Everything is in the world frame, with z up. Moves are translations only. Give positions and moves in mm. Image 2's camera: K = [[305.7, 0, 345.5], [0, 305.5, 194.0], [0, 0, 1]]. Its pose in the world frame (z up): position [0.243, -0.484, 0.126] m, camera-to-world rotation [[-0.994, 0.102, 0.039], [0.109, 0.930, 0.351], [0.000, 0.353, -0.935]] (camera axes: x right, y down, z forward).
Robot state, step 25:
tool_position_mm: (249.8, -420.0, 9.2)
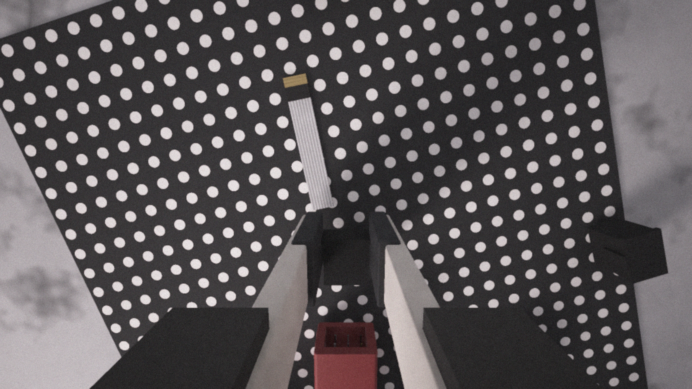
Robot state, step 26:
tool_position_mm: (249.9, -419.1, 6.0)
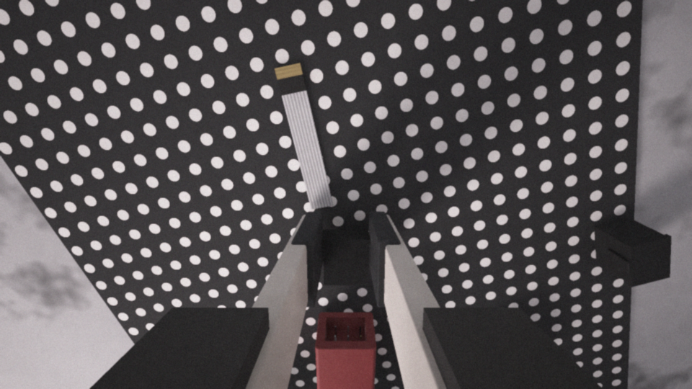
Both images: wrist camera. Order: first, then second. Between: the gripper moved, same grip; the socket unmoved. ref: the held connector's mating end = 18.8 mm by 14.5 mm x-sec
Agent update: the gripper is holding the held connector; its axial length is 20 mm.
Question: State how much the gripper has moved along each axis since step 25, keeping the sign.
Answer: (0.1, 0.9, -3.2)

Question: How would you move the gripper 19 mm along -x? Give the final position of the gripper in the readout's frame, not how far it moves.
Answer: (230.9, -419.1, 6.0)
